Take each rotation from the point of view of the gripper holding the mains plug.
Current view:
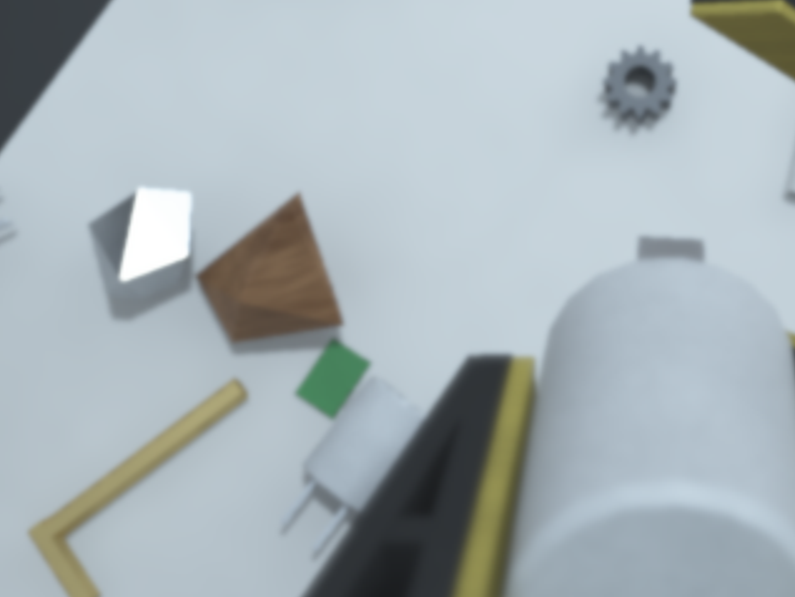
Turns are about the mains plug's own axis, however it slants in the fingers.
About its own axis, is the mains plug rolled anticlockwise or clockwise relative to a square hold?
clockwise
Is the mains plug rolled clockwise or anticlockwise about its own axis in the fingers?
clockwise
